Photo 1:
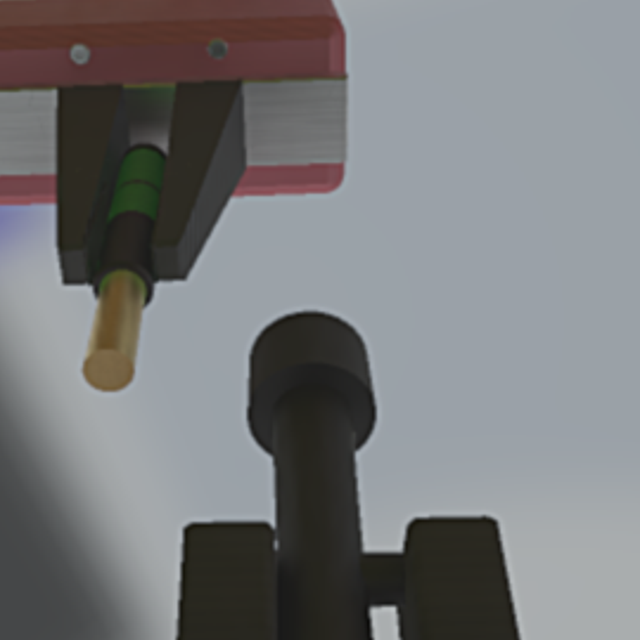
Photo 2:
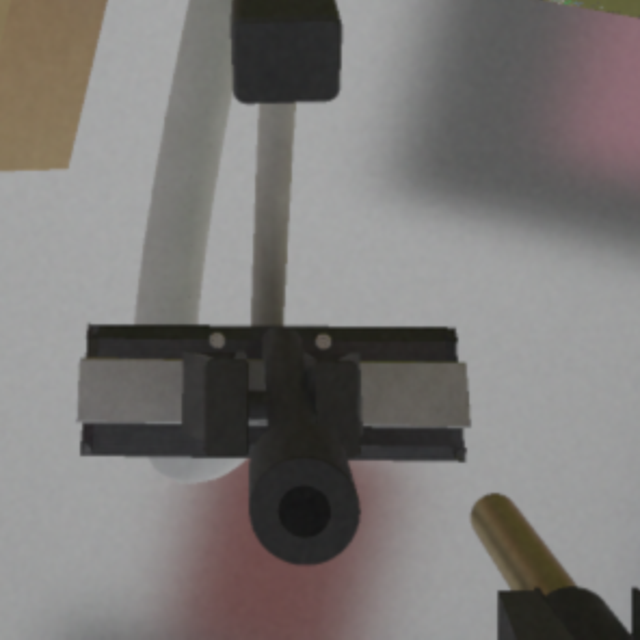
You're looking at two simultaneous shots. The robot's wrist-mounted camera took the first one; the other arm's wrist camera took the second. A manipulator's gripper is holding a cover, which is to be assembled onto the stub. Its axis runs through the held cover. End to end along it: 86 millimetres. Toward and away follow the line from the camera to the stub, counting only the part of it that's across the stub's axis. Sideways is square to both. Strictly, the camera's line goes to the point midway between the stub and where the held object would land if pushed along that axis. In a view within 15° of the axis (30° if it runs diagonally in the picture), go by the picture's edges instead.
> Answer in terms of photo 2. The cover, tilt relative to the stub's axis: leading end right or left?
left

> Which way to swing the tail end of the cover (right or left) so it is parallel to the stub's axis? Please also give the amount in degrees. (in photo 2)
left, 3°
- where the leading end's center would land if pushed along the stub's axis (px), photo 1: (307, 356)

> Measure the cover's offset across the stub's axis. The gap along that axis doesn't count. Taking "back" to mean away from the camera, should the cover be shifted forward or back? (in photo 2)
back

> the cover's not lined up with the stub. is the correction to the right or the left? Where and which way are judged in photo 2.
to the right
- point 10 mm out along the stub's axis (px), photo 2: (473, 487)

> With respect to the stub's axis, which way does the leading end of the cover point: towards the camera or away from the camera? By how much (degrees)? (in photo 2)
towards, 1°
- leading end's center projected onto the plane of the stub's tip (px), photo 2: (305, 515)
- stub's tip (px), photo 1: (108, 371)
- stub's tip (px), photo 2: (494, 517)
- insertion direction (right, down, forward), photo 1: [-0.06, -0.51, 0.86]
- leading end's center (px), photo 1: (308, 360)
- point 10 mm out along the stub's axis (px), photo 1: (101, 409)
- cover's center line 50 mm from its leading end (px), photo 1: (323, 616)
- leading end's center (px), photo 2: (304, 511)

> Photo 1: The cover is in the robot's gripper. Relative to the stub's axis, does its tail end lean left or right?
left

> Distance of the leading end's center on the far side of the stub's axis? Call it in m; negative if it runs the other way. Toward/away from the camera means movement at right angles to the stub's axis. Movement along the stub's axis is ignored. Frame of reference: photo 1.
-0.0029

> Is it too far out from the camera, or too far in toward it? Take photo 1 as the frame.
Too far in toward the camera, 2.9 mm.
